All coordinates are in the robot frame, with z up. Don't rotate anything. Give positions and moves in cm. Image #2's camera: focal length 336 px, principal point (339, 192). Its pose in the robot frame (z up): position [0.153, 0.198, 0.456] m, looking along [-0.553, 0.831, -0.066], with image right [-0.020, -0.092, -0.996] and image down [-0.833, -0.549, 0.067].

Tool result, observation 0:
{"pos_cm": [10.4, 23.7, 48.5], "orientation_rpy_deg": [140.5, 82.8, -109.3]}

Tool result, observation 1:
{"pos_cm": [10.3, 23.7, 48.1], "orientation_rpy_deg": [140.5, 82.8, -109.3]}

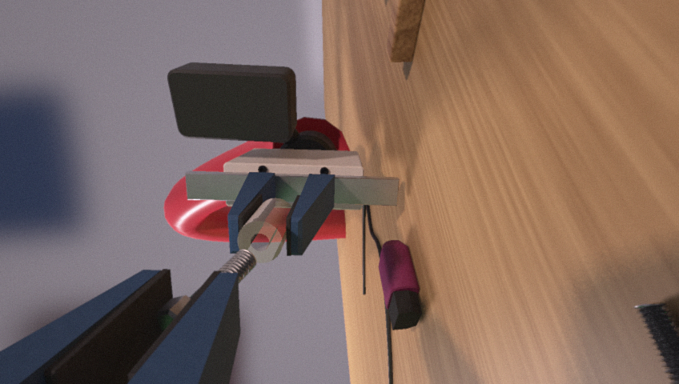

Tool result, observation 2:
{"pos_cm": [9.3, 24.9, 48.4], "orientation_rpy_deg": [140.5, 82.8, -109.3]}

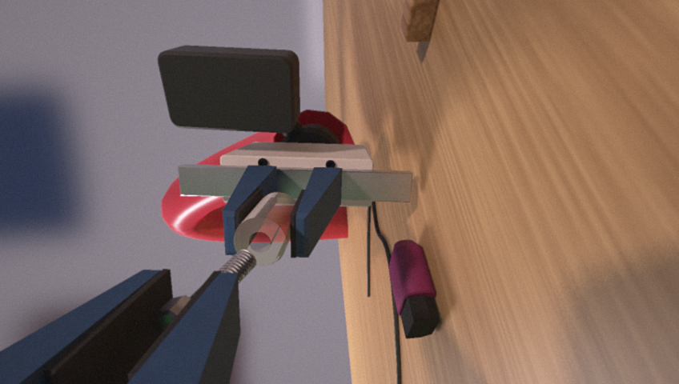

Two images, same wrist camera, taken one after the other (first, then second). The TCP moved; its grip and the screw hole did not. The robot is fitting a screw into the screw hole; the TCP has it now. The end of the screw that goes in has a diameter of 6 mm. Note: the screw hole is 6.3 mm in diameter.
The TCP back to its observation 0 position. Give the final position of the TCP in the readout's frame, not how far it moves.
[10.4, 23.7, 48.5]
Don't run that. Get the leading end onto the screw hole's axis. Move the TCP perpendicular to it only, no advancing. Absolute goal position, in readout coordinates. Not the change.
[9.4, 24.9, 48.3]
